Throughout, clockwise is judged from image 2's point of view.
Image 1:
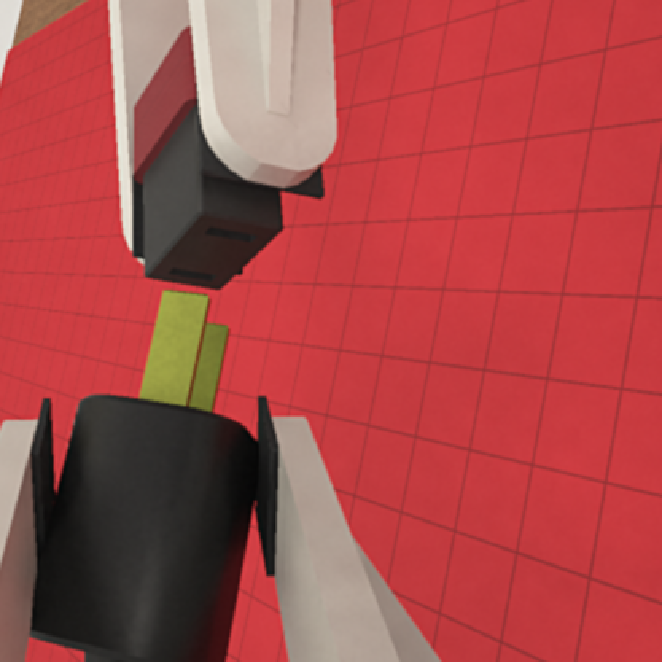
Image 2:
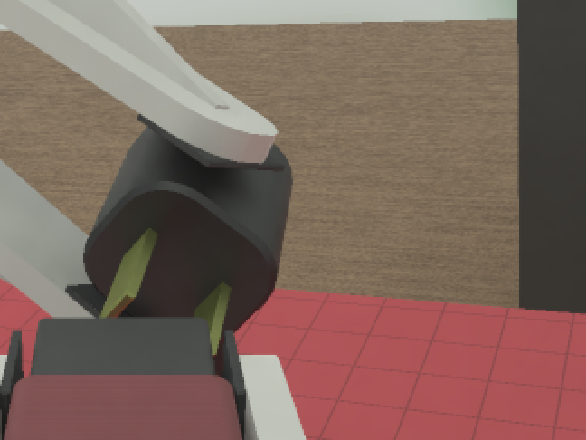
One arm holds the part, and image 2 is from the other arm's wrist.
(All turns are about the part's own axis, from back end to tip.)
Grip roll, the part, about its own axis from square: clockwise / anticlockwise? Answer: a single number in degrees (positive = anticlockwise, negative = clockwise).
-15.6

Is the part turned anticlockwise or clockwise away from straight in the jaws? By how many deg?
Clockwise, 15.6 degrees
